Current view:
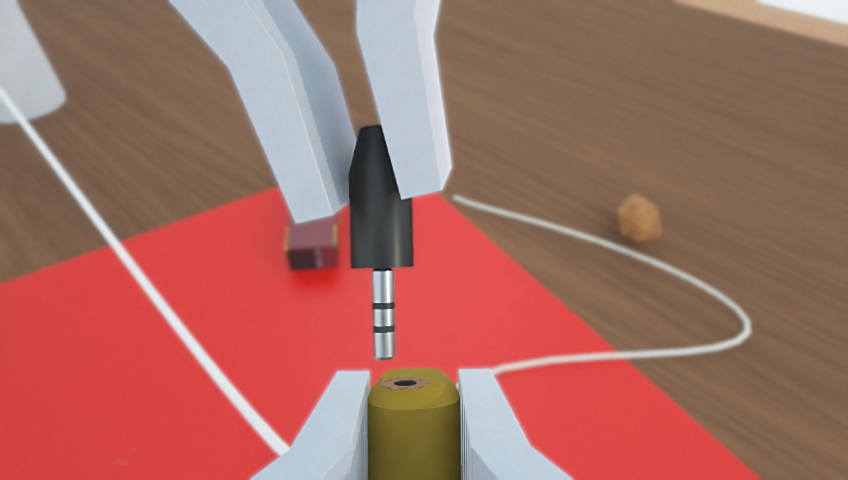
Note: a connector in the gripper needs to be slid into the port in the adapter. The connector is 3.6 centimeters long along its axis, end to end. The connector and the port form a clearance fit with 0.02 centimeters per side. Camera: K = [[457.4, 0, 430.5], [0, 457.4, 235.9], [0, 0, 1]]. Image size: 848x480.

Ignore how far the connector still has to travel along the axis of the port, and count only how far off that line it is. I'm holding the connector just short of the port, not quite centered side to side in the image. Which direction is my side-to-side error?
Leftward.
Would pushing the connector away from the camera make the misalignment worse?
No
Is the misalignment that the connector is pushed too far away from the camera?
No
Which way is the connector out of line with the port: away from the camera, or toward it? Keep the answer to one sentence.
It is out of line toward the camera.
